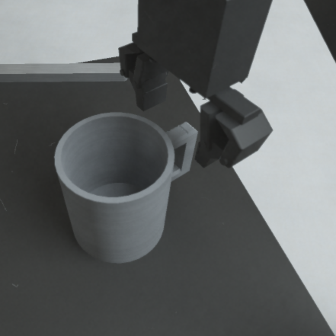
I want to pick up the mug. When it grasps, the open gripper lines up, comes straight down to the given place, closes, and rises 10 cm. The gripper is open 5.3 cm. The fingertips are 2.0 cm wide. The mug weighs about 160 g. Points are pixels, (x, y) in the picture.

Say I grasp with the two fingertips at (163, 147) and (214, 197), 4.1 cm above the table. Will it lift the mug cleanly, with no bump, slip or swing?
Yes
